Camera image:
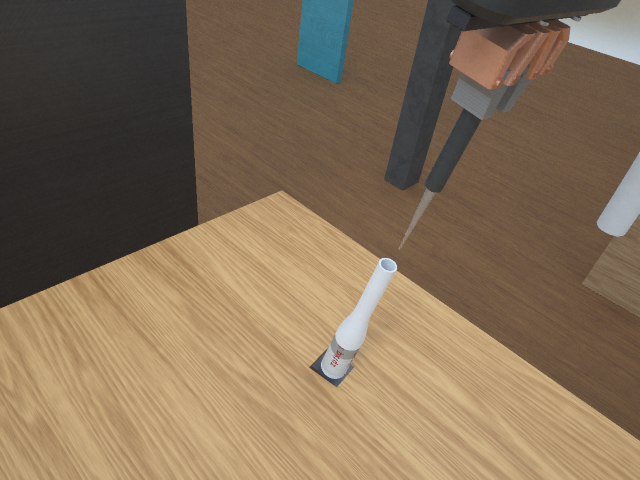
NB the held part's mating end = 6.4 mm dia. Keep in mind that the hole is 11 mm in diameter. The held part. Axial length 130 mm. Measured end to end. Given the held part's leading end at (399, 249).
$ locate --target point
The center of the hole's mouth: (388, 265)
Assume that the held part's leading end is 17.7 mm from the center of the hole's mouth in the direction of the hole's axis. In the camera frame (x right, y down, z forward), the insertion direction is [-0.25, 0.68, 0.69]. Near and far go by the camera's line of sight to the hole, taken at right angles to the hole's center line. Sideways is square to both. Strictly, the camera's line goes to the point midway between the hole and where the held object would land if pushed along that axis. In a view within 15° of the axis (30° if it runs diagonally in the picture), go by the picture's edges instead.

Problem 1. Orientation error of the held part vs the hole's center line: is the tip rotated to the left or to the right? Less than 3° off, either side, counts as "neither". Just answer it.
neither

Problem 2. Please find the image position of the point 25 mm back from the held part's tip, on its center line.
(413, 223)

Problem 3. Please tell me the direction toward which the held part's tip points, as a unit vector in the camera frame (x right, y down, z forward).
[-0.25, 0.68, 0.69]

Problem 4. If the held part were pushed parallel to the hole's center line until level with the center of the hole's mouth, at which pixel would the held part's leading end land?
(390, 265)

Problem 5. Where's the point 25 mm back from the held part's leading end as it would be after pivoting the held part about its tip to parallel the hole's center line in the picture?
(413, 222)
